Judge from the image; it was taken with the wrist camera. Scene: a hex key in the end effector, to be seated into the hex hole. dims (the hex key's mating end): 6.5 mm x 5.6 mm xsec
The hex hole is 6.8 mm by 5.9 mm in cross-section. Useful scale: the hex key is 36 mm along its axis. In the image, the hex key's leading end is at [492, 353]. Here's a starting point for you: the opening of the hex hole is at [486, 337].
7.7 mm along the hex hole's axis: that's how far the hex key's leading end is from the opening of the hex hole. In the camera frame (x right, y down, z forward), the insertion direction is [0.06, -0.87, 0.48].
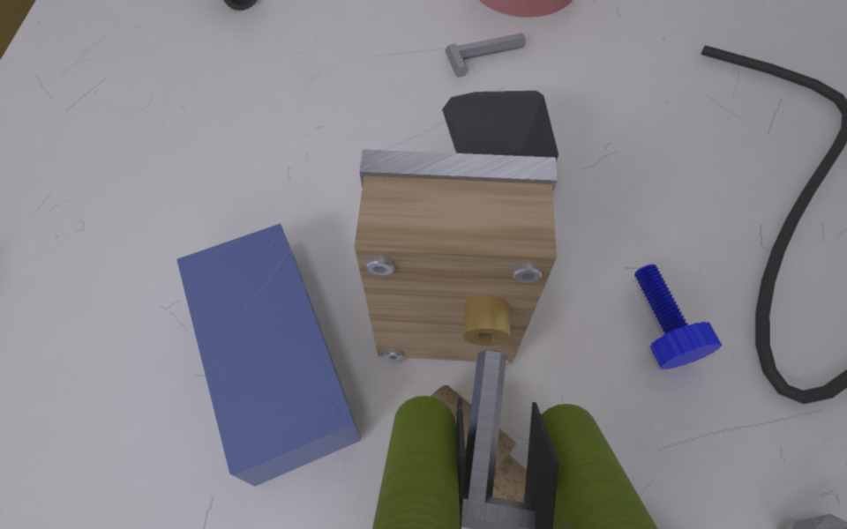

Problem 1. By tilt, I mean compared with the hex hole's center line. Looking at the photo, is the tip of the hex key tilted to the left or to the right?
To the right.
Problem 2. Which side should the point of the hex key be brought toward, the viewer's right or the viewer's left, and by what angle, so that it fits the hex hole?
The viewer's left, 6°
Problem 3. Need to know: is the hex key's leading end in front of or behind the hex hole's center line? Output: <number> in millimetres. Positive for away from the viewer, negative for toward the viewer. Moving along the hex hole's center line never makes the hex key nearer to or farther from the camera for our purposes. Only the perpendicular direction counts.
-9.4
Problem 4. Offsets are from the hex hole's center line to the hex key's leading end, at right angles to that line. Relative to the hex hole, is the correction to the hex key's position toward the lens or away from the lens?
Away from the lens
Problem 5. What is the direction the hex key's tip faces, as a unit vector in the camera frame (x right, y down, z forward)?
[0.16, -0.87, 0.47]
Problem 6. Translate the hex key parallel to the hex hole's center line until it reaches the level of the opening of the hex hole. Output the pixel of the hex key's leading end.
[492, 322]
